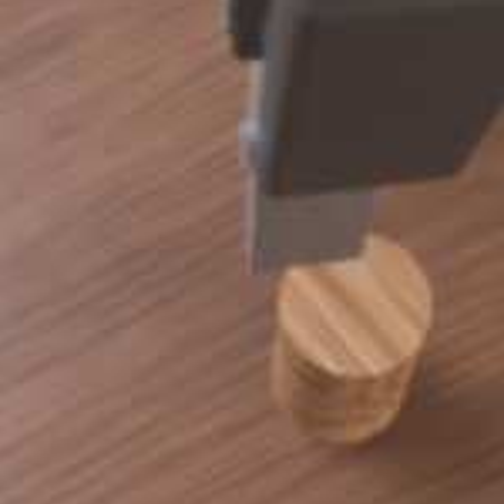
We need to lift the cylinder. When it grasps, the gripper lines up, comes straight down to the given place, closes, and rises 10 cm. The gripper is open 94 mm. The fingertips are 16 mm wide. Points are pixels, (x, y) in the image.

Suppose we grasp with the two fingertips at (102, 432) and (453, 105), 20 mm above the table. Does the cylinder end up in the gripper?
No.
